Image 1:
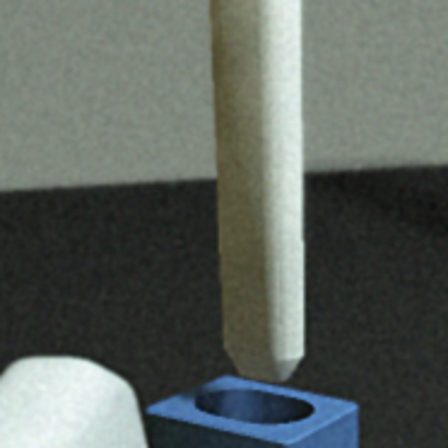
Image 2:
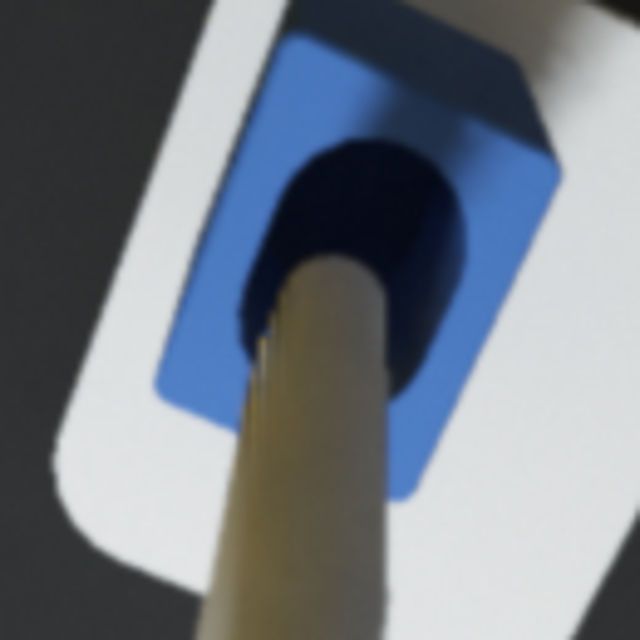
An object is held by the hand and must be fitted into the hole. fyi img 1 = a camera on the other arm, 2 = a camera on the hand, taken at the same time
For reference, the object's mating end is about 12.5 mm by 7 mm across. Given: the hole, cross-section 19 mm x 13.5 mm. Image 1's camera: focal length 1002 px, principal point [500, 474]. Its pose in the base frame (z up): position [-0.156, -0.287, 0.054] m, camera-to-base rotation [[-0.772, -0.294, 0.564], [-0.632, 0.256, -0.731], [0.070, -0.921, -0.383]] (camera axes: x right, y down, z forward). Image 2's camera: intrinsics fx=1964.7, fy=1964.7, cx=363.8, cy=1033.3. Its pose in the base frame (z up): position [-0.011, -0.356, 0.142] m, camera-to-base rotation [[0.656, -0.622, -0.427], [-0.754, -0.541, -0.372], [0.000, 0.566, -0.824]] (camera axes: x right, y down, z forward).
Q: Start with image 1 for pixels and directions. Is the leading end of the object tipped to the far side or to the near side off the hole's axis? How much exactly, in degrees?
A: 0°

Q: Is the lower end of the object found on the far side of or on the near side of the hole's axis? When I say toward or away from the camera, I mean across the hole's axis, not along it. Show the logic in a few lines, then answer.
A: Image 1: leading end at [264, 375], hole at [254, 405]
Image 2: leading end at [317, 337], hole at [352, 284]
Let g be the gap along the axis, d the offset away from image 1's camera, and s the offset to the right in image 1
s ≈ 1.5 mm
In image 1 it looks 4.4 mm out along the axis: 0.94 g + 0.33 d = 4.4
In image 2 it looks -2.2 mm across the axis (right is positive): 0.98 d + 0.22 s = -2.2
Solving: g = 5.6 mm, d = -2.6 mm
Answer: near side

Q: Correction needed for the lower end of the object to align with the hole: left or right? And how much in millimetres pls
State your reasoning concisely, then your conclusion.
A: Leading end at [264, 375], hole at [254, 405]
Gap along the axis ≈ 5.6 mm
Pushed straight in, it lands at [265, 411]
Its miss has a component of 10.4 px right
Scale that way ≈ 6.74 px/mm
Offset = 10.4 / 6.74 = 1.5 mm
Answer: 1.5 mm left
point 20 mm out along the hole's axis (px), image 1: [251, 275]
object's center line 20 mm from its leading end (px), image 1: [260, 240]
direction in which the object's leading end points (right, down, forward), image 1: [-0.07, 0.92, 0.39]
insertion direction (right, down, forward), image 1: [-0.07, 0.92, 0.38]
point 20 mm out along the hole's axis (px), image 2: [350, 368]
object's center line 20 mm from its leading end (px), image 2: [308, 430]
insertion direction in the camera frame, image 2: [0.00, -0.57, 0.82]
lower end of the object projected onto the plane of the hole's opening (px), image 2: [318, 314]
